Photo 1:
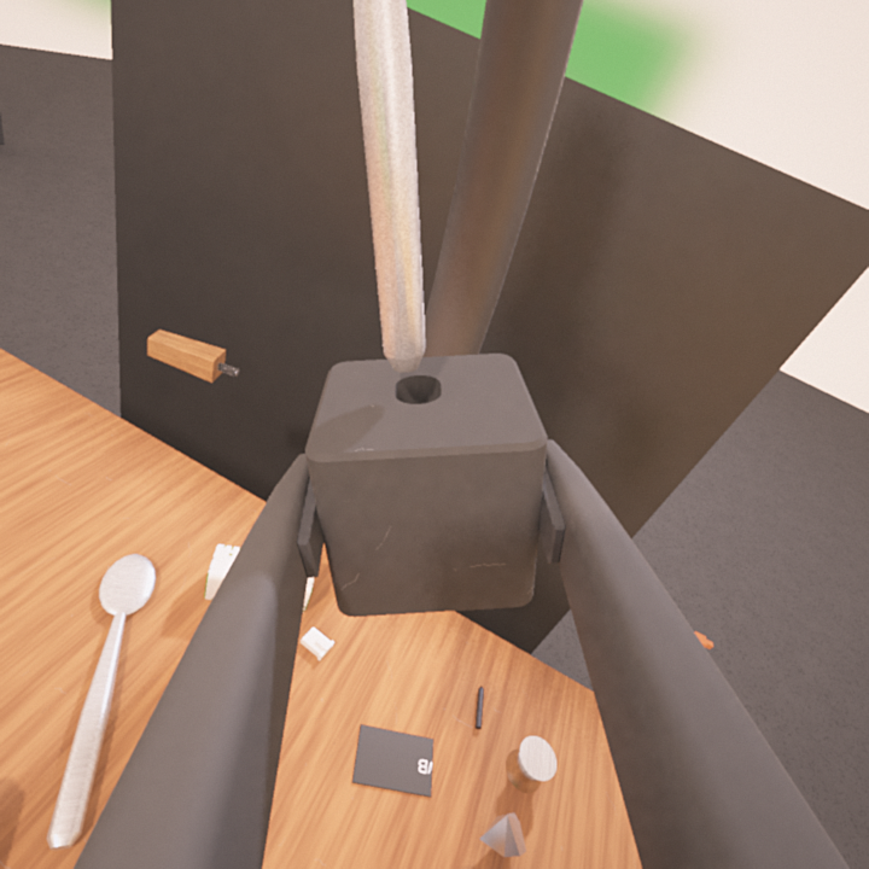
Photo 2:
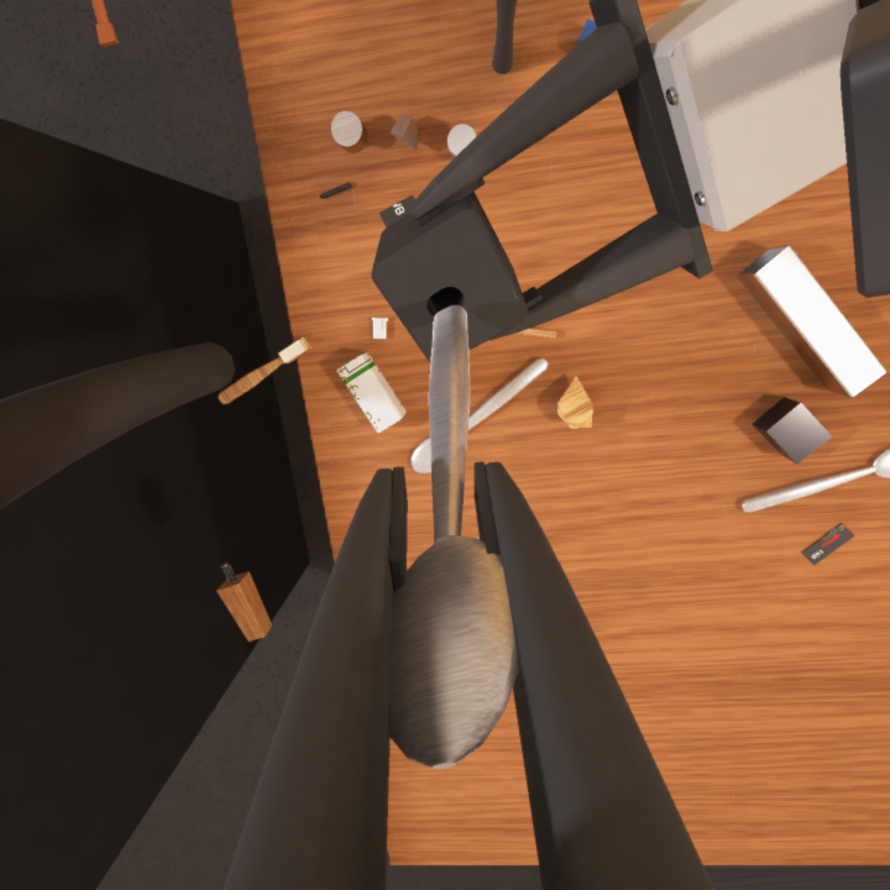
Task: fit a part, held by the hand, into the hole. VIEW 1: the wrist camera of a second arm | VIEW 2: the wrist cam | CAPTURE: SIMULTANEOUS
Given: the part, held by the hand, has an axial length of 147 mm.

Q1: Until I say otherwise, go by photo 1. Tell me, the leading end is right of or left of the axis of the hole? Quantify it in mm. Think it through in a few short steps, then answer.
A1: Leading end at (406, 365), hole at (418, 389)
Gap along the axis ≈ 6.1 mm
Pushed straight in, it lands at (408, 390)
Its miss has a component of 10.1 px left
Scale that way ≈ 4.5 px/mm
Offset = 10.1 / 4.5 = 2.2 mm
Final answer: left, 2.2 mm

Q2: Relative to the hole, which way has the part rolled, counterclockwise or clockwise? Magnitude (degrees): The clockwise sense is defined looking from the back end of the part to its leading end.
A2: clockwise, 3 degrees

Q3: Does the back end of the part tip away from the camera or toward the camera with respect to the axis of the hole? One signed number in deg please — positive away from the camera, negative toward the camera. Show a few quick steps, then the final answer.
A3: If it were straight, the part would be seen about 65° from end-on
It's seen about 68° from end-on
Its back end leans 68 - 65 = 3° away from the camera, so its leading end points toward the camera
Final answer: +3

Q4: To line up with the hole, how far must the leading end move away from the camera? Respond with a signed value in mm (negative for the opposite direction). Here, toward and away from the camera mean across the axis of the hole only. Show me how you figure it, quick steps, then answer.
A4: Photo 1: leading end at (406, 365), hole at (418, 389)
Photo 2: leading end at (450, 313), hole at (445, 303)
Let g be the gap along the axis, d the offset away from photo 1's camera, and s the offset to the right in photo 1
s ≈ -2.2 mm
In photo 1 it looks 5.1 mm out along the axis: 0.89 g + 0.46 d = 5.1
In photo 2 it looks 1.6 mm across the axis (right is positive): -0.87 d - 0.49 s = 1.6
Solving: g = 6.0 mm, d = -0.6 mm
Final answer: +0.6

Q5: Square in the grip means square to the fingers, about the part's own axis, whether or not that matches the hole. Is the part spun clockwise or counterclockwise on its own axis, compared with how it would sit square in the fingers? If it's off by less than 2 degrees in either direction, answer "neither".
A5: counterclockwise
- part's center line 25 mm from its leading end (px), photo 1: (397, 243)
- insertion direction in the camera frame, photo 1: [0.04, 0.84, 0.53]
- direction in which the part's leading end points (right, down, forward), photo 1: [0.04, 0.86, 0.50]
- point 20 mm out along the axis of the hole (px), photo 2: (446, 326)
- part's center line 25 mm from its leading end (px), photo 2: (450, 347)
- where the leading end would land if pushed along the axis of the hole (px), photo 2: (450, 307)

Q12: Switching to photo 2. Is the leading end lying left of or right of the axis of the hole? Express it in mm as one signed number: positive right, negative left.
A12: +1.6

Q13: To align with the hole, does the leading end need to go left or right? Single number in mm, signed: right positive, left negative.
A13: -1.6
